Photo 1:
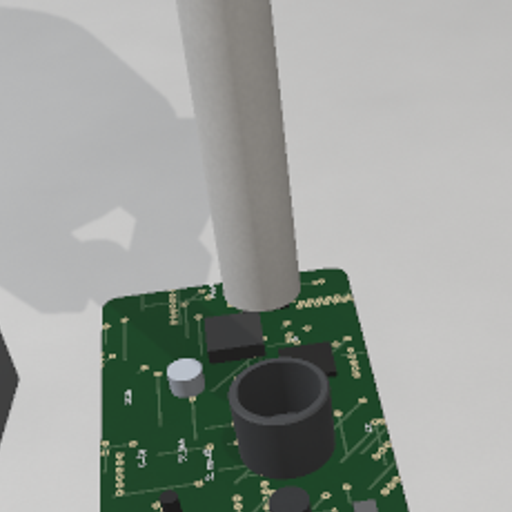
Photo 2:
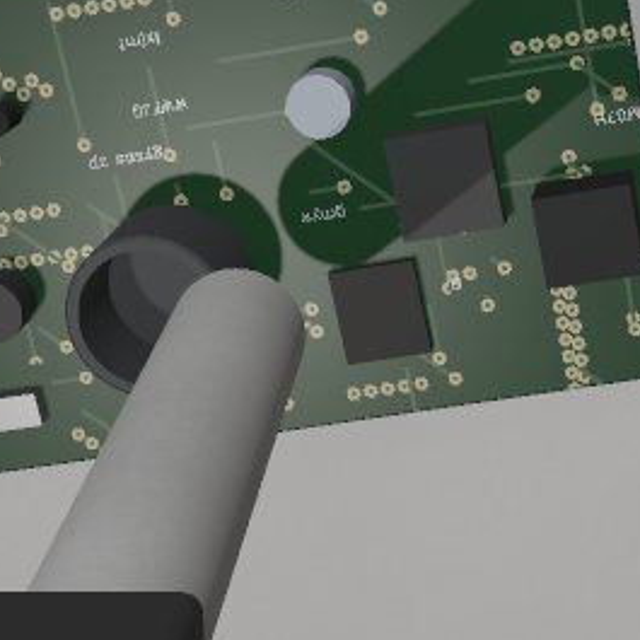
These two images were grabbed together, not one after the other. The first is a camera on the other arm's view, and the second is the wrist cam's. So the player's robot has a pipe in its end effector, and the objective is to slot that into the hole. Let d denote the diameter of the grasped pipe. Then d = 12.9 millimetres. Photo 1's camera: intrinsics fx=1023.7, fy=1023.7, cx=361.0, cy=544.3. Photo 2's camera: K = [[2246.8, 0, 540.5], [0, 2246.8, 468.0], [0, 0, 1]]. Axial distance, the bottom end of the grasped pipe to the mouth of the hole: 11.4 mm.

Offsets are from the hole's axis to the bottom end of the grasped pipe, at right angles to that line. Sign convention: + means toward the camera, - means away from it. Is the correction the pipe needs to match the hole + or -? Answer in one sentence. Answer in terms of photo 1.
The correction is +.

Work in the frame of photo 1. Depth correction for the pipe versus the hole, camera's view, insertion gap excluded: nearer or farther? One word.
nearer

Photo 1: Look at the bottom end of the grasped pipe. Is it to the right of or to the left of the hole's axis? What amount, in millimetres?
0 mm

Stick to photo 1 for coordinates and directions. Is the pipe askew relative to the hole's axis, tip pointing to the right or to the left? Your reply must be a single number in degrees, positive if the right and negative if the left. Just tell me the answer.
-0.9

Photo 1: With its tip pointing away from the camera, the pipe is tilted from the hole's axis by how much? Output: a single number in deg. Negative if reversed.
-4.6

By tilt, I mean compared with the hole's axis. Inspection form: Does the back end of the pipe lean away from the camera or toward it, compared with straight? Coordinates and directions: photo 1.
The back end leans 4.6° away from the camera.

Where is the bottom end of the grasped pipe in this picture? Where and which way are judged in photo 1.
(262, 290)

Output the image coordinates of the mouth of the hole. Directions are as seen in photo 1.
(279, 388)

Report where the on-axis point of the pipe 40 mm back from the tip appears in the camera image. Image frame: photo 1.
(228, 39)

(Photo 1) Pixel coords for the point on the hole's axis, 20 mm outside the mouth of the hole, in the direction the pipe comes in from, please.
(264, 289)

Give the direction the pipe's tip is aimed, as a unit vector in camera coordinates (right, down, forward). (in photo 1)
[0.05, 0.71, 0.70]

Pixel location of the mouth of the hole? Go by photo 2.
(147, 319)

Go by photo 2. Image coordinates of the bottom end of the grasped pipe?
(238, 333)

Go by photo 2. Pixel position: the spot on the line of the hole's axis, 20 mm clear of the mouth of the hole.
(95, 382)

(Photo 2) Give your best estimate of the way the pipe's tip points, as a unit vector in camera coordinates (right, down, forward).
[0.00, -0.36, 0.93]

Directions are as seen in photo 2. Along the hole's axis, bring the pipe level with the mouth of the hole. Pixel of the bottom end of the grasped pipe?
(261, 299)

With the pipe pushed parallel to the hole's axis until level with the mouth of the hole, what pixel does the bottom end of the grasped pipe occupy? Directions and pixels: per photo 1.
(270, 344)
